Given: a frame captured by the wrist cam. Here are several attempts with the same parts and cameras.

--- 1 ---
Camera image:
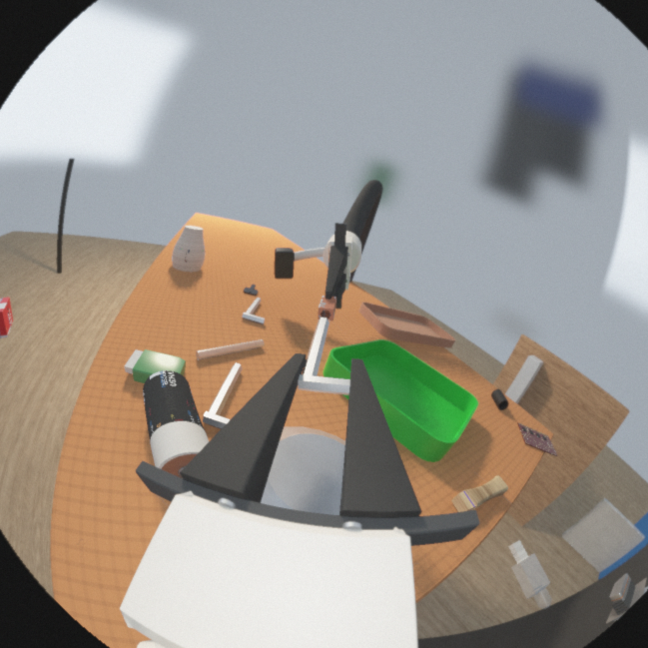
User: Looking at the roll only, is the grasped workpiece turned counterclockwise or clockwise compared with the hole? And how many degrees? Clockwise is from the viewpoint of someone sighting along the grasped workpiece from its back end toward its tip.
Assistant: 0 degrees
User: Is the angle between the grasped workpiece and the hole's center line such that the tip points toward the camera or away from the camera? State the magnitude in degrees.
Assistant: 0 degrees

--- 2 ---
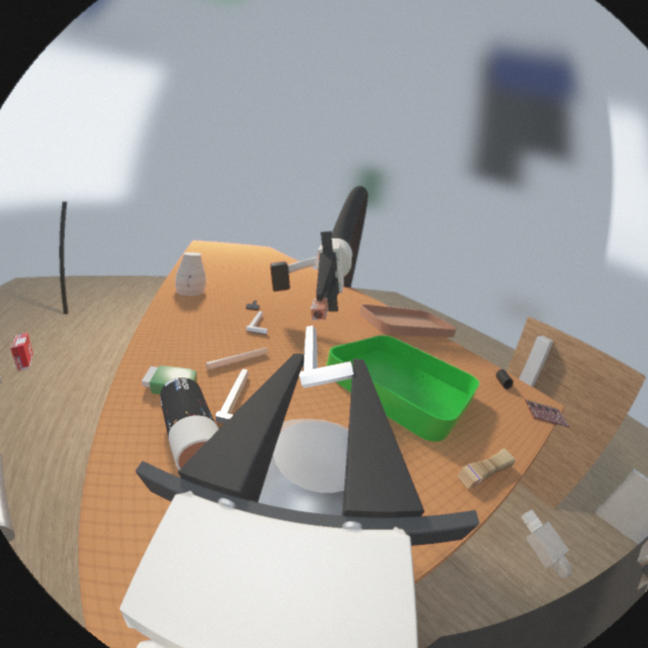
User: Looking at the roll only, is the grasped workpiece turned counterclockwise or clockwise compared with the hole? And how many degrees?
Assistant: counterclockwise, 6 degrees
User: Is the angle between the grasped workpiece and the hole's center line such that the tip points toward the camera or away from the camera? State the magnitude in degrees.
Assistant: away, 10 degrees
